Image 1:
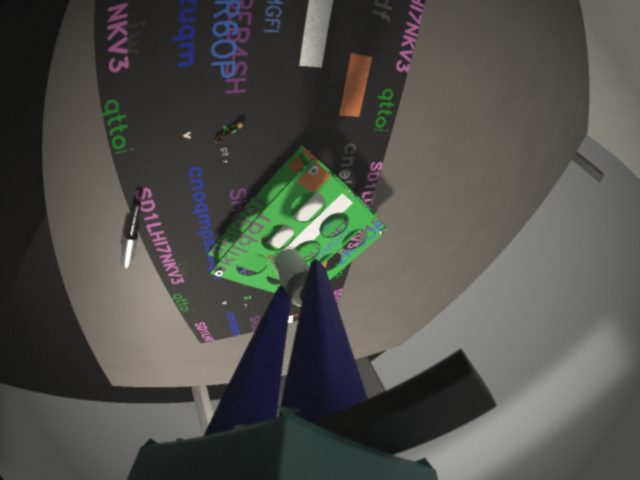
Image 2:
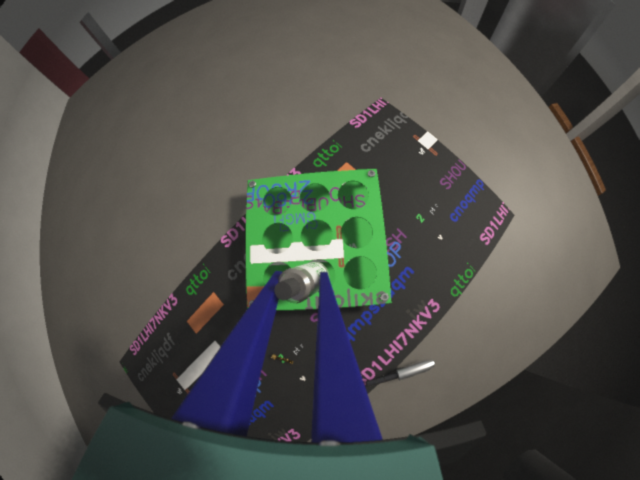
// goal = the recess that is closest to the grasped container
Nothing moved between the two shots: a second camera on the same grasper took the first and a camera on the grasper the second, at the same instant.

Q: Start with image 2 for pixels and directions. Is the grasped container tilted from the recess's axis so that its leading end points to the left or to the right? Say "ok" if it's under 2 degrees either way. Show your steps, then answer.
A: Leading end at [316, 275]
50 mm back along its center line: [287, 288]
If it were straight, that would be at [307, 270]
The difference has a component of 20.4 px to the left
At about 1.83 px/mm, that's 20.4 / 1.83 = 11.1 mm
Its back end leans asin(11.1 / 50) = 13° that way, so its leading end points to the right
Answer: Right

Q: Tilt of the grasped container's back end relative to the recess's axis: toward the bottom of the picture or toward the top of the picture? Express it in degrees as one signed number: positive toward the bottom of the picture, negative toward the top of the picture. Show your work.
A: Leading end at [316, 275]
50 mm back along its center line: [287, 288]
If it were straight, that would be at [307, 270]
The difference has a component of 18.8 px toward the bottom of the picture
At about 1.85 px/mm, that's 18.8 / 1.85 = 10.2 mm
Its back end leans asin(10.2 / 50) = 12° that way, so its leading end points toward the top of the picture
Answer: +12

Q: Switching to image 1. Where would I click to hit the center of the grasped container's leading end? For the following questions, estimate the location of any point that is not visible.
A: [284, 257]

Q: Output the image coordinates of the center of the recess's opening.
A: [278, 238]

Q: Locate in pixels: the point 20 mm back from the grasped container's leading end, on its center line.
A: [293, 272]

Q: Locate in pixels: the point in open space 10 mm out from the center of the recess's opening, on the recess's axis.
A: [281, 247]

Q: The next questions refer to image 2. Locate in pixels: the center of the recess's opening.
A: [318, 275]

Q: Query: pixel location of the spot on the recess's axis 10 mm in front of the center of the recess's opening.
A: [317, 274]

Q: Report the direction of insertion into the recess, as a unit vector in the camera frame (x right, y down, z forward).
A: [0.05, 0.19, 0.98]

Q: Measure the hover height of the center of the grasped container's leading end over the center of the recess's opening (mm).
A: 21.4

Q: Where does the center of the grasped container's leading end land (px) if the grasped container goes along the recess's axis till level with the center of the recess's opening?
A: [318, 277]

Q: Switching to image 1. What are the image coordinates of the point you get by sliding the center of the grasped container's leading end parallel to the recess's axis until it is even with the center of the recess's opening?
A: [276, 237]
